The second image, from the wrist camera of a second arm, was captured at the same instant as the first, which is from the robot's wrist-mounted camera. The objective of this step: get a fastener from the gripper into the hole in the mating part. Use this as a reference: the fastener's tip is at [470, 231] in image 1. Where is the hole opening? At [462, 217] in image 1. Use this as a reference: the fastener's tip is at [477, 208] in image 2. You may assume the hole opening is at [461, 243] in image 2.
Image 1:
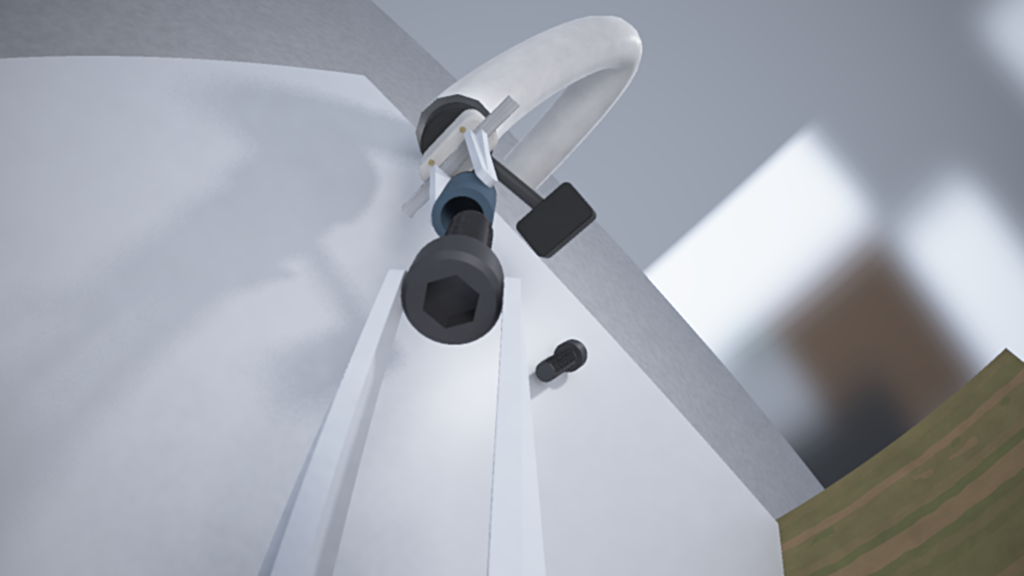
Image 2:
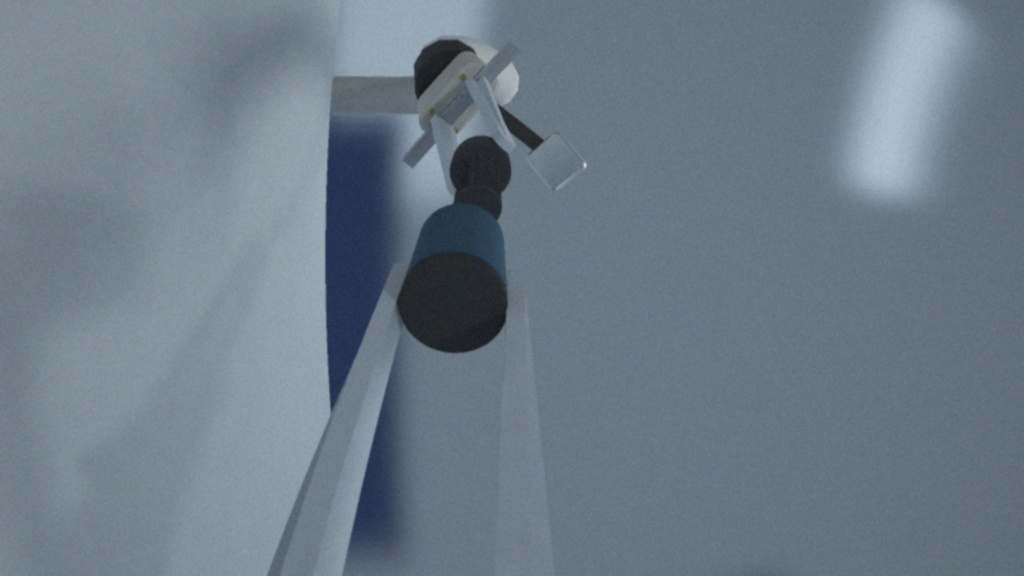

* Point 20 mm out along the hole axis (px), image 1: [457, 228]
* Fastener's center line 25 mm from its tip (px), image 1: [465, 250]
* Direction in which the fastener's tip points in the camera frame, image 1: [0.01, -0.38, 0.93]
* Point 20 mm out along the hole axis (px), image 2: [464, 223]
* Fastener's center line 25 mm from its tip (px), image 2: [478, 189]
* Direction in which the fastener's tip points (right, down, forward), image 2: [0.04, 0.47, -0.88]
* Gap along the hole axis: 27.3 mm
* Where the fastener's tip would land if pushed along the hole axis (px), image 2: [475, 233]
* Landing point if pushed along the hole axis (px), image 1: [475, 216]
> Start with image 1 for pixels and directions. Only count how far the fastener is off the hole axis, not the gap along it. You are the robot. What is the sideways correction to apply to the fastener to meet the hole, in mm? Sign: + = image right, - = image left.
-5.7 mm
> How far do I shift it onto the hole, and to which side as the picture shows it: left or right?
5.7 mm to the left
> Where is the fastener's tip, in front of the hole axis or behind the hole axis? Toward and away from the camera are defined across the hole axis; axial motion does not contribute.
In front
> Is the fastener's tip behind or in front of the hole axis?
In front
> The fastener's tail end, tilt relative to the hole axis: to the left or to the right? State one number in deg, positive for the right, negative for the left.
0
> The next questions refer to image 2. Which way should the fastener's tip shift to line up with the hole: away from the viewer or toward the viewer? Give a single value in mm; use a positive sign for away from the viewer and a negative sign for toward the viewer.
+4.3
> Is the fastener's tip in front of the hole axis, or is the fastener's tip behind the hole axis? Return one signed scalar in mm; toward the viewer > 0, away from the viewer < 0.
+4.3
